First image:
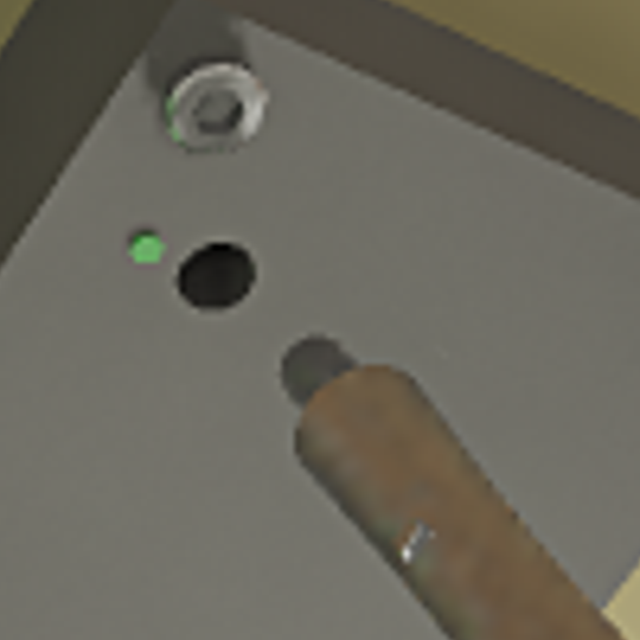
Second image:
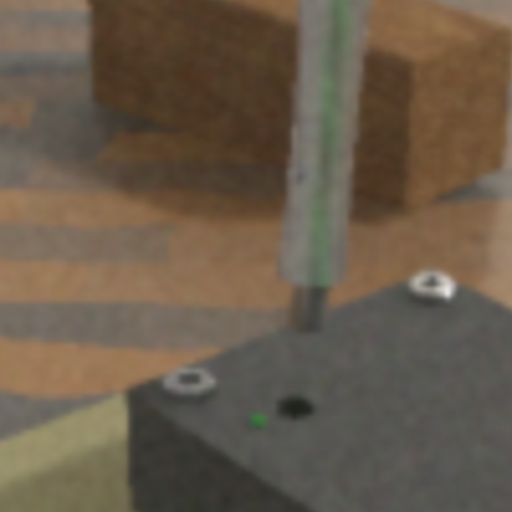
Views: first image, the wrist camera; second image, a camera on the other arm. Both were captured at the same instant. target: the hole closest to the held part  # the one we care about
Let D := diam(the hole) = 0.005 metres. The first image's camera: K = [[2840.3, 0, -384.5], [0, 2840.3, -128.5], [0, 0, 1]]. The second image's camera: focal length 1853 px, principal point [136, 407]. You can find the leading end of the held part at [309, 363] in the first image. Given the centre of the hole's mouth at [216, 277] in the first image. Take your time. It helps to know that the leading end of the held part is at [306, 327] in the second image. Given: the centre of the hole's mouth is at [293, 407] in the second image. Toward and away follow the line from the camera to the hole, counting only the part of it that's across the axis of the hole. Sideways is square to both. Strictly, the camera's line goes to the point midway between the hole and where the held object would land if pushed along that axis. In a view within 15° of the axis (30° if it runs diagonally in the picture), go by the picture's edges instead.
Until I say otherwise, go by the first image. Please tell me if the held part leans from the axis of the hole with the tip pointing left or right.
Left

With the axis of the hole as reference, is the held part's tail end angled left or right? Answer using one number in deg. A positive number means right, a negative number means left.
+8

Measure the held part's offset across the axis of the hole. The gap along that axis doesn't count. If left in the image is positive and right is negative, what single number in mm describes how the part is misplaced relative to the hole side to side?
-2.7 mm

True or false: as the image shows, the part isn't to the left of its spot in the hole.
True

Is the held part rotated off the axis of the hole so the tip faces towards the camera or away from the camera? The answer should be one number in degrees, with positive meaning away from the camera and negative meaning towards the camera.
-4

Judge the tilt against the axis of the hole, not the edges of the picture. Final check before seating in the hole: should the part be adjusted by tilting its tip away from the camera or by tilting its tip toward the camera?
It should be adjusted by tilting its tip 4° away from the camera.

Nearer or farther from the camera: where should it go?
nearer

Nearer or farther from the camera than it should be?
farther
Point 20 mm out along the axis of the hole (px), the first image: [311, 468]
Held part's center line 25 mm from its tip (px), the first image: [525, 629]
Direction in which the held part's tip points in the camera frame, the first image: [-0.24, -0.40, 0.88]
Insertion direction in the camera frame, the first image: [-0.08, -0.41, 0.91]
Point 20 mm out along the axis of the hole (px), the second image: [296, 256]
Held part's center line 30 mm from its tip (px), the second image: [328, 75]
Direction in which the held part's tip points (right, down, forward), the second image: [-0.05, 0.92, 0.38]
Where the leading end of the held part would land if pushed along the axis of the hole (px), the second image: [305, 396]
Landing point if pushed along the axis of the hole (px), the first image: [265, 279]
